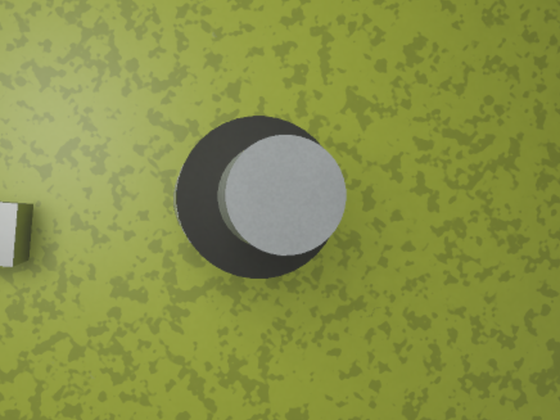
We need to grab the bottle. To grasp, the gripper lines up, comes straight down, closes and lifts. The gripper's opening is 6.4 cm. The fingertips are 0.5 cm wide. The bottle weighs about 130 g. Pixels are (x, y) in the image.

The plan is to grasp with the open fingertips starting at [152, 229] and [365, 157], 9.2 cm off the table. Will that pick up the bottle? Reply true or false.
true
